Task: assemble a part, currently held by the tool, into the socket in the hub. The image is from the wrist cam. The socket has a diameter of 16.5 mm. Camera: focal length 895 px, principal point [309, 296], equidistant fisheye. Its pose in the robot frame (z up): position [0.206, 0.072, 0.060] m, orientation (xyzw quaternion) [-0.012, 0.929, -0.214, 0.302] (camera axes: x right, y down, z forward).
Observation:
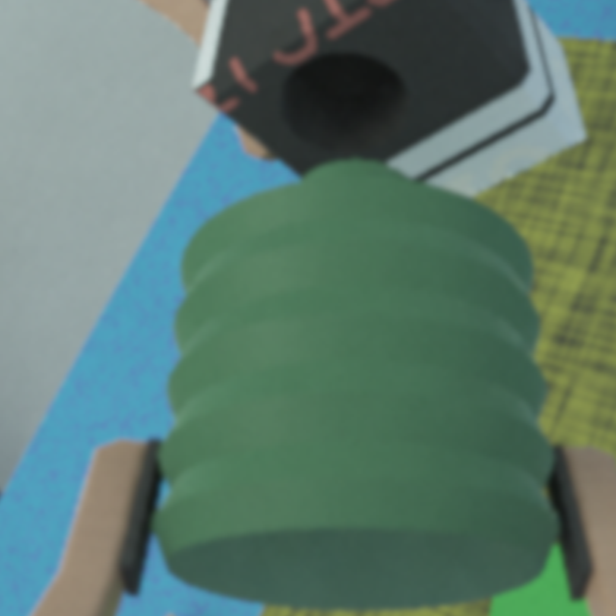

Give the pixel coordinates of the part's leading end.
[356, 200]
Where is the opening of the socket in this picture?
[344, 104]
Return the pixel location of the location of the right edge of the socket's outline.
[409, 105]
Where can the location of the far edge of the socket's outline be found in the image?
[343, 152]
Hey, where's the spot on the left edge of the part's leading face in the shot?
[293, 199]
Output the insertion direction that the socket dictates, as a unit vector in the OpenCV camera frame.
[0.04, -0.78, 0.62]
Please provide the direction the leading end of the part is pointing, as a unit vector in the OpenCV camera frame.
[0.03, -0.86, 0.51]
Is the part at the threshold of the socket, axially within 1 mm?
no
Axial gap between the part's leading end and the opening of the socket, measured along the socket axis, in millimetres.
11 mm
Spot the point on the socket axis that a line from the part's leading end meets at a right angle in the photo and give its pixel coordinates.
[342, 166]
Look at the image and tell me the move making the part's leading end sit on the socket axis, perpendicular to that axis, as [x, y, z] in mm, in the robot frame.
[-1.3, -1.2, 5.6]
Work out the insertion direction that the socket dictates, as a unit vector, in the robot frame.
[0.23, -0.96, -0.16]
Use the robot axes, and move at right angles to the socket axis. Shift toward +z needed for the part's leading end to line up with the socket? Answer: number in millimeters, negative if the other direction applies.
6
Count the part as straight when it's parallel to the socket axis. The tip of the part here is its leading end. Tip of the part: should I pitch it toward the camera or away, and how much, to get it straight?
Away, 8.0°
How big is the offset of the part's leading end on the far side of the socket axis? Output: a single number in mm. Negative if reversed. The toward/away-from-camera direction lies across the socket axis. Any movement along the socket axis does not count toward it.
6
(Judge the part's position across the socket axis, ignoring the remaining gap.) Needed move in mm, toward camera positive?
6 mm
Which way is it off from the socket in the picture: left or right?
Right
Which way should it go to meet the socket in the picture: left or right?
Left
